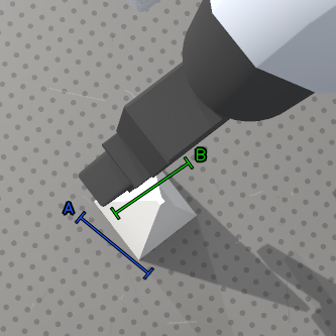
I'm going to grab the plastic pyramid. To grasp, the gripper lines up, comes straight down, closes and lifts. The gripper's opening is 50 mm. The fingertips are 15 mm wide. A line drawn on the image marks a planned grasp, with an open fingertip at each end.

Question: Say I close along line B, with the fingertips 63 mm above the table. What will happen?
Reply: It's held firmly, and lifts cleanly.
